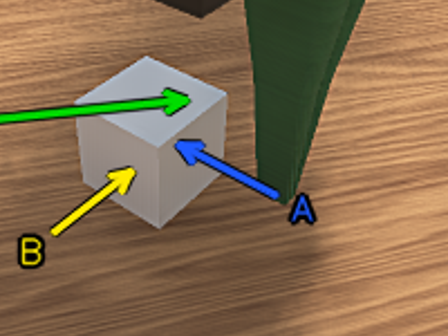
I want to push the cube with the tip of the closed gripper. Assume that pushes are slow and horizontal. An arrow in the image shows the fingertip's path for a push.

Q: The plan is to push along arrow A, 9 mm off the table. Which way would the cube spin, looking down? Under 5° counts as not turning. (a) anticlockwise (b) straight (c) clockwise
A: a
